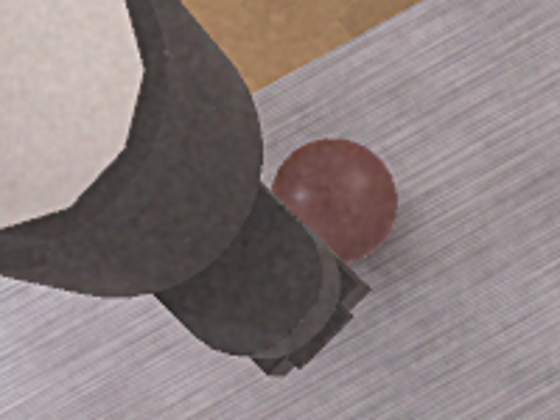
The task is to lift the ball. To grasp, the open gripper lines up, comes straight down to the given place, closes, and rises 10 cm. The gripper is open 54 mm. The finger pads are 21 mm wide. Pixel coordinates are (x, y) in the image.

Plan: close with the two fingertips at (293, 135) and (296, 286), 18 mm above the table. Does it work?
Yes.
